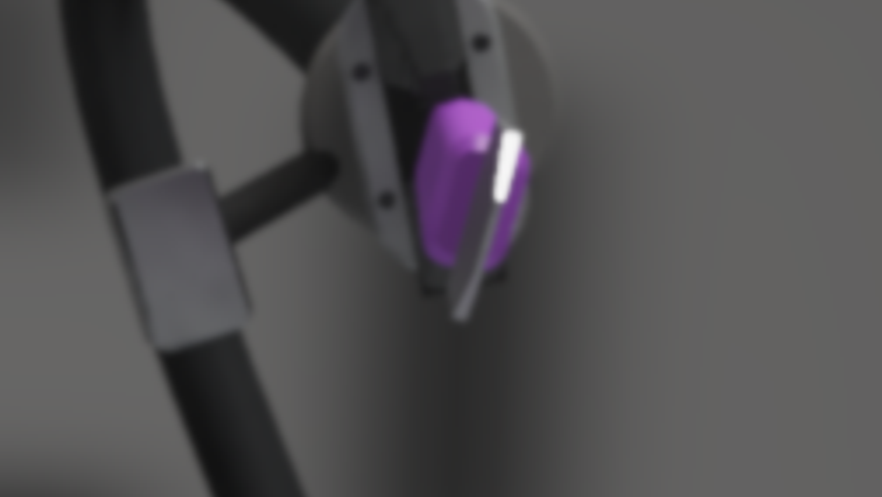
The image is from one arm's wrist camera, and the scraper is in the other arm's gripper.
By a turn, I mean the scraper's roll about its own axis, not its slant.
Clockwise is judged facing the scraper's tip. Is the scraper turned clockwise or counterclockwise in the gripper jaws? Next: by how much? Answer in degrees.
25.8 degrees clockwise
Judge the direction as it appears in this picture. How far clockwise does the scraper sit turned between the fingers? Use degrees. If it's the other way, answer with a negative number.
+25.8
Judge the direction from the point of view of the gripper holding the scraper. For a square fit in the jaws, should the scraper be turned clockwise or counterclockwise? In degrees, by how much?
25.8 degrees clockwise
